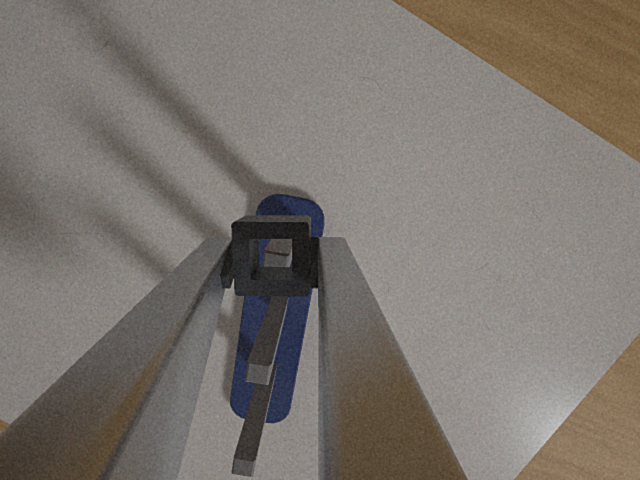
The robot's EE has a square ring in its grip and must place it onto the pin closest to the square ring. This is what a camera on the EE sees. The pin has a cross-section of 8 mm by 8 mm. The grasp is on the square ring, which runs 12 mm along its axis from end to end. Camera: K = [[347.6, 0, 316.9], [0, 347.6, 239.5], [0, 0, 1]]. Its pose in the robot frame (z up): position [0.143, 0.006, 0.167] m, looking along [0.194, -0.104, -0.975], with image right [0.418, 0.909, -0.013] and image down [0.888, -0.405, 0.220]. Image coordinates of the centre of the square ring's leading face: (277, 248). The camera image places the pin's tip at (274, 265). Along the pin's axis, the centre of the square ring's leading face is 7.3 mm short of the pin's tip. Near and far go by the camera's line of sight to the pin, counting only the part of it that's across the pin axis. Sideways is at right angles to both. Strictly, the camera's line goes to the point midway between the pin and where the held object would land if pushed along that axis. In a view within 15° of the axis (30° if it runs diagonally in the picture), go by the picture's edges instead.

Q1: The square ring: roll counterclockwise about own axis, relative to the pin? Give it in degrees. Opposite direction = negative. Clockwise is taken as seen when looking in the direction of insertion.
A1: 10

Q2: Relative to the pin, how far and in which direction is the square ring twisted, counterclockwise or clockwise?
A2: It's twisted 10° counterclockwise.

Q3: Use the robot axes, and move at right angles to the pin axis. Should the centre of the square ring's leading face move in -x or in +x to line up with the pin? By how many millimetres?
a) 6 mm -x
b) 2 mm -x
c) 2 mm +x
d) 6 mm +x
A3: d

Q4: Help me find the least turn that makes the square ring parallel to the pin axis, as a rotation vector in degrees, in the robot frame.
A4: [0, 2, 0]

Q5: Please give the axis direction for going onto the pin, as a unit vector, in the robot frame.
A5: [0.00, 0.00, -1.00]

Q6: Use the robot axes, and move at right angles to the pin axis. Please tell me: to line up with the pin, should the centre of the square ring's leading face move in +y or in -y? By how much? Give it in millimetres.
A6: -y, 5 mm

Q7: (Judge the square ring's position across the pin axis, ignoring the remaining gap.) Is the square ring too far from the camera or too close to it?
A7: Too close to the camera, by 7 mm.

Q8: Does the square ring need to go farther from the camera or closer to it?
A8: Farther from the camera, by 7 mm.

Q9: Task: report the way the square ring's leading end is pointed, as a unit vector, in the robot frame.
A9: [0.03, 0.00, -1.00]

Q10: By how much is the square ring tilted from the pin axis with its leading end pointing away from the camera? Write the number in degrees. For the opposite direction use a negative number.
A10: 1

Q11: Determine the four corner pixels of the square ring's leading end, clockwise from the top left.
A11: (242, 215), (311, 215), (311, 281), (245, 280)

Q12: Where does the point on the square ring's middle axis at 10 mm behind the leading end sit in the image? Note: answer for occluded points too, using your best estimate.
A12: (272, 257)

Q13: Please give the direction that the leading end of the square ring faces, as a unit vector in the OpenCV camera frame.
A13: [0.02, -0.20, 0.98]

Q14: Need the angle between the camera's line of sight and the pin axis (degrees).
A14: 18 deg

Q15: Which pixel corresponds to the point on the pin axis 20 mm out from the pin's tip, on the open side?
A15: (264, 288)

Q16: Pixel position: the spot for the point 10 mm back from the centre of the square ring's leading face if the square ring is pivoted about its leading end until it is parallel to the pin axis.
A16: (272, 258)

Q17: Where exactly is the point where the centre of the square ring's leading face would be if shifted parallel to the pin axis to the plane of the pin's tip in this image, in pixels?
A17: (280, 242)

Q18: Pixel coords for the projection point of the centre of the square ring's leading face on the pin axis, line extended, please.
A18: (271, 272)
